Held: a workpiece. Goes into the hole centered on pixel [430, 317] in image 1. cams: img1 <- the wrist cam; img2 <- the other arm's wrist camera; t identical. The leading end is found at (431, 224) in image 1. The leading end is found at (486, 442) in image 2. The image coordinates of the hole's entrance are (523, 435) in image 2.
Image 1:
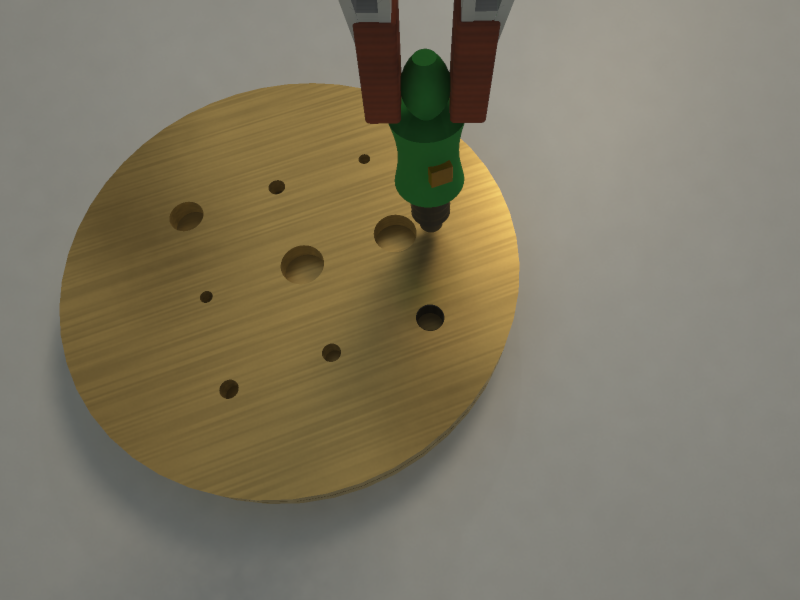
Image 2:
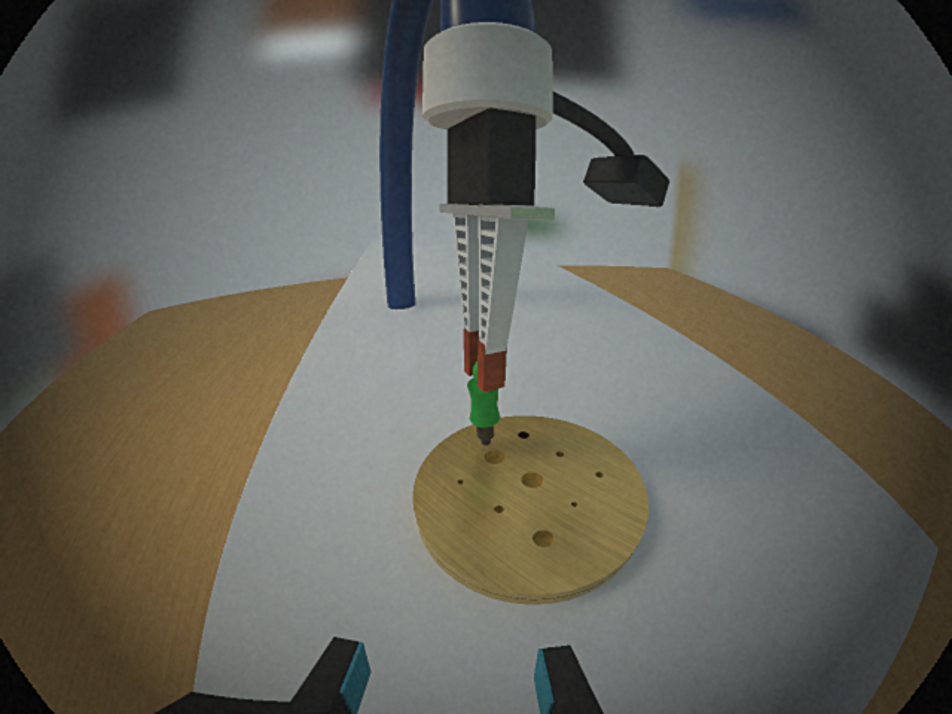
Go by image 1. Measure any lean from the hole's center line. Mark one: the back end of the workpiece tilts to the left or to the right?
left

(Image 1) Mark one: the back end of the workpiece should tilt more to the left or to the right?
right

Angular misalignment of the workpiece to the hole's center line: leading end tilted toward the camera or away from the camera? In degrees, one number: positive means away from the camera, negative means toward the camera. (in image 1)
-4

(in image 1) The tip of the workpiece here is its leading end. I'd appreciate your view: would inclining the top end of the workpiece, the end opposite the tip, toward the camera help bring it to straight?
Yes

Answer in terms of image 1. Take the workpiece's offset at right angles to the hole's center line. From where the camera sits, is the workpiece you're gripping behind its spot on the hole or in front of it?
Behind

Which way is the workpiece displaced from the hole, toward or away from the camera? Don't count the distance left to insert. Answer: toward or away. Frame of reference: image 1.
away

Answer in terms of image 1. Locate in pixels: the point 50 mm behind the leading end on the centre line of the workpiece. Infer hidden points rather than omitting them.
(426, 119)

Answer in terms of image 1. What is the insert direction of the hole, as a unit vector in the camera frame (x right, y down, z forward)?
[0.04, 0.40, 0.91]

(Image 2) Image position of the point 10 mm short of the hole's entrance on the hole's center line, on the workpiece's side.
(524, 425)

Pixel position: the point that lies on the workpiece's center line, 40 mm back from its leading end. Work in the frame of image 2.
(484, 400)

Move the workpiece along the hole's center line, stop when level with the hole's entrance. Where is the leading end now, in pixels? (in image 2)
(485, 446)

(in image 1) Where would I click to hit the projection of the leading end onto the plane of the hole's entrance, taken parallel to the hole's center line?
(431, 230)

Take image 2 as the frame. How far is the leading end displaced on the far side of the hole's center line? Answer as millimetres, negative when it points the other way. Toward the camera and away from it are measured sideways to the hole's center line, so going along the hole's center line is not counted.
-16.8

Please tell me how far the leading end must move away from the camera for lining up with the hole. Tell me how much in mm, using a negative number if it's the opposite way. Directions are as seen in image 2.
16.8
